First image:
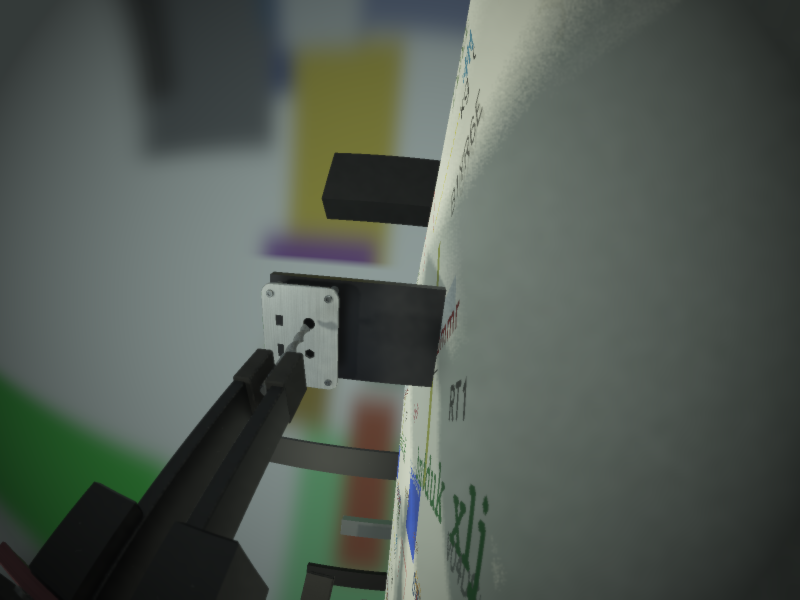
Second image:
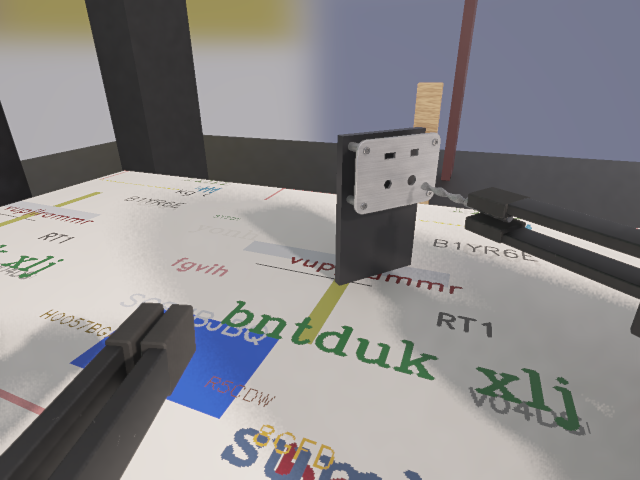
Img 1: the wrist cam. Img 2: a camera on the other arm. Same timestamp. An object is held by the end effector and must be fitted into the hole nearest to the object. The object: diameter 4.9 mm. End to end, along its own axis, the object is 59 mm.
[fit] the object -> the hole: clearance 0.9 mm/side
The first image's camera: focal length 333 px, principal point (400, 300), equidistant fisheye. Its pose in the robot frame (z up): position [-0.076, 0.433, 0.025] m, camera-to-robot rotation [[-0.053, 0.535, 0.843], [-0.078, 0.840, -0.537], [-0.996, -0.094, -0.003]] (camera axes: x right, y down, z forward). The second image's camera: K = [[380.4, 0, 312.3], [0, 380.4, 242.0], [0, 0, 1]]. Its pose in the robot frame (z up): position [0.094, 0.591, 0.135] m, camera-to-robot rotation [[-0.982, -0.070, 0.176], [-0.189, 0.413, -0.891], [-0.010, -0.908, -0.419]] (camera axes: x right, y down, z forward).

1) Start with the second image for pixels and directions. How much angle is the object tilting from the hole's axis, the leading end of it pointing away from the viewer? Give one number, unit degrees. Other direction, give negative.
-2
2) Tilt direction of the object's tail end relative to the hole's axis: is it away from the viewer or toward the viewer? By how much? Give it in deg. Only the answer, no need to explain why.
2 degrees away
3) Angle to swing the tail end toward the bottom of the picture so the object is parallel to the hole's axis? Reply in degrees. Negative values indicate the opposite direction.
-1
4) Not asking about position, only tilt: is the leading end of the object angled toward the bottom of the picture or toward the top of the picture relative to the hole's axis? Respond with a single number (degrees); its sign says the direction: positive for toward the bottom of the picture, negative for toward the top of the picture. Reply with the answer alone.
-1
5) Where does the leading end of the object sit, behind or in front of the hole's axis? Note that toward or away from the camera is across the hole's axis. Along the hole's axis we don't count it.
Behind
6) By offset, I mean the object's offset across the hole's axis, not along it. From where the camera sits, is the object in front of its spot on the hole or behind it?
behind
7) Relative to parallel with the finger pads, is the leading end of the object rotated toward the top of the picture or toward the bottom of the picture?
Up
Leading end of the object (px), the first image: (306, 327)
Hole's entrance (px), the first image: (308, 323)
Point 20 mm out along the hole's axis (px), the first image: (297, 339)
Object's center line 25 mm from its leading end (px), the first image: (292, 349)
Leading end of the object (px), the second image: (423, 185)
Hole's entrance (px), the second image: (411, 180)
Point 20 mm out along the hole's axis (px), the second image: (435, 188)
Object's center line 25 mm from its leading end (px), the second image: (455, 197)
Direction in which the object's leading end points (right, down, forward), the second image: [-0.48, -0.39, 0.78]
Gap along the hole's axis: 8.5 mm
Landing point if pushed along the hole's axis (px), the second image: (413, 181)
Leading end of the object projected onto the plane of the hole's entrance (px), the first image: (310, 321)
